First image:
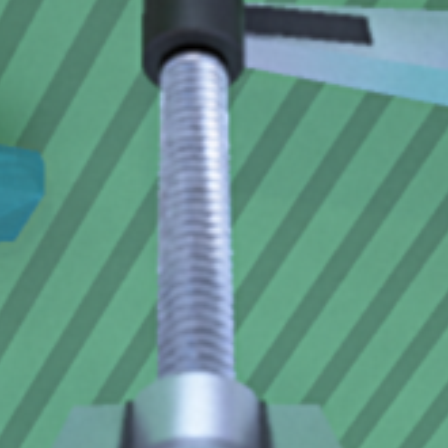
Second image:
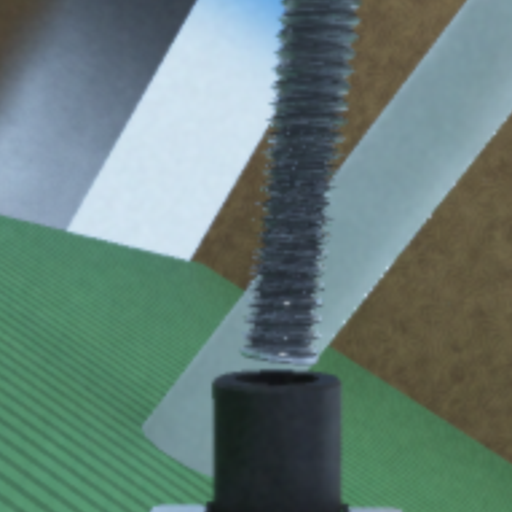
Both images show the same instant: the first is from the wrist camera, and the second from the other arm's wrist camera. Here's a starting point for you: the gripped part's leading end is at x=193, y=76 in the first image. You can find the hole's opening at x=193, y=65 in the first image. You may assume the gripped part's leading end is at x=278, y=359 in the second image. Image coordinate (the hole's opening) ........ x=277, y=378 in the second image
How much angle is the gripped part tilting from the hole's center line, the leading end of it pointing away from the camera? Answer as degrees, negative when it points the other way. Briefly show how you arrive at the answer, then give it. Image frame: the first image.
If it were straight, the gripped part would be seen about 50° from end-on
It's seen about 42° from end-on
Its back end leans 50 - 42 = 8° towards the camera, so its leading end points away from the camera
Final answer: 8
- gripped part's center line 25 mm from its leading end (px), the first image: x=194, y=234
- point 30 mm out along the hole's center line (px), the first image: x=195, y=276
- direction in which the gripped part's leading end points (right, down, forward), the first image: [0.00, -0.78, 0.63]
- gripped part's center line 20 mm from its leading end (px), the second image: x=303, y=152
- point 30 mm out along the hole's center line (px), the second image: x=277, y=62
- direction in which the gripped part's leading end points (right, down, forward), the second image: [-0.12, 0.99, 0.11]
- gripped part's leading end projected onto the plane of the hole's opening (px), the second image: x=277, y=378
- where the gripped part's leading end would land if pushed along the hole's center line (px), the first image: x=193, y=64
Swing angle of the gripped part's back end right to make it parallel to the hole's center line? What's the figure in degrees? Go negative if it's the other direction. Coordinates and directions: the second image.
-7
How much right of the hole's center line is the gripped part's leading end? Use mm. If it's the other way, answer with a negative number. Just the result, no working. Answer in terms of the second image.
0.1
